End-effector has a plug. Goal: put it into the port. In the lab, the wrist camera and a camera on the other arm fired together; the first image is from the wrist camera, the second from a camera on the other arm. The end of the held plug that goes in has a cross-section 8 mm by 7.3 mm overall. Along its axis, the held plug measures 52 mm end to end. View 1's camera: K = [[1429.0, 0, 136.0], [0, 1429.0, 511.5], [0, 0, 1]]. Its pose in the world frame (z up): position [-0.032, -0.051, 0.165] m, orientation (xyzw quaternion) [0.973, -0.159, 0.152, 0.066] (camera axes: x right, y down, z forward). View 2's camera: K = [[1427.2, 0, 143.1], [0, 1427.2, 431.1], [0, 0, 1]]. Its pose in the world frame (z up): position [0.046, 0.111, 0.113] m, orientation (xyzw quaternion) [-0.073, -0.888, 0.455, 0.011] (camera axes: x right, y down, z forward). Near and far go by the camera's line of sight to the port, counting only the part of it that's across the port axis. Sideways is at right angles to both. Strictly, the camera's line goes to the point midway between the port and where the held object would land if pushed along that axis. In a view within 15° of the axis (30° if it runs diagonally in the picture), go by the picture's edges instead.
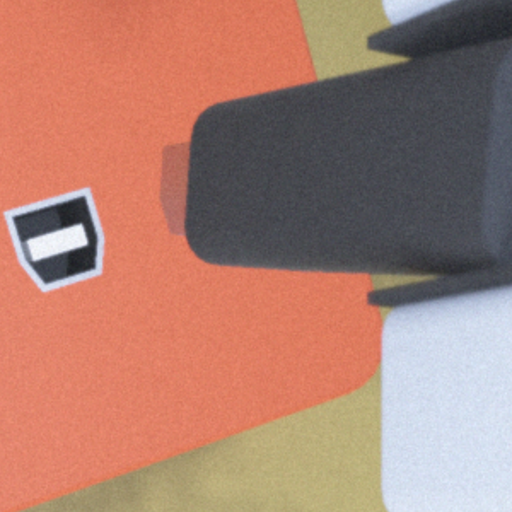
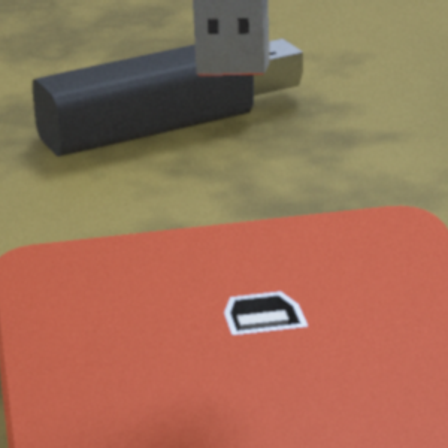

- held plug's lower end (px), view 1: (201, 194)
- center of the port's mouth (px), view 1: (59, 241)
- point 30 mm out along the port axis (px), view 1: (149, 207)
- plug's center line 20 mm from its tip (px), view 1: (310, 185)
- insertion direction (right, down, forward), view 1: [-0.32, -0.08, 0.95]
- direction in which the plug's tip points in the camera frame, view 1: [-0.36, -0.17, 0.92]
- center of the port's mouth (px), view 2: (262, 312)
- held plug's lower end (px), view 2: (235, 66)
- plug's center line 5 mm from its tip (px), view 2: (233, 24)
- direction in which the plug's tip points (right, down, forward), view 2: [0.07, 0.86, 0.50]
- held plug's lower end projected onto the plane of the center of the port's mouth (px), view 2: (237, 314)
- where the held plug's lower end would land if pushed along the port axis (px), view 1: (88, 235)

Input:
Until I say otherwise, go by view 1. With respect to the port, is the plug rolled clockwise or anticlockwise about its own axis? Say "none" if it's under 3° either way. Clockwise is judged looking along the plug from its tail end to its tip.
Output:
clockwise

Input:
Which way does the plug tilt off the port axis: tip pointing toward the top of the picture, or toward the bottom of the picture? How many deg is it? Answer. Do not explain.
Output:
up, 6°

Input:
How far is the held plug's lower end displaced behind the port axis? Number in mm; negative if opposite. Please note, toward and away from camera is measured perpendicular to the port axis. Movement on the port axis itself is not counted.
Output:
3.3

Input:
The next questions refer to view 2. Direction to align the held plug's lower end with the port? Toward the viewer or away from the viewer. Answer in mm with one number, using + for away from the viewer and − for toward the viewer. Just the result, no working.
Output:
0.4

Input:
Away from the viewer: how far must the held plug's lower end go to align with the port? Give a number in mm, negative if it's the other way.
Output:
0.4
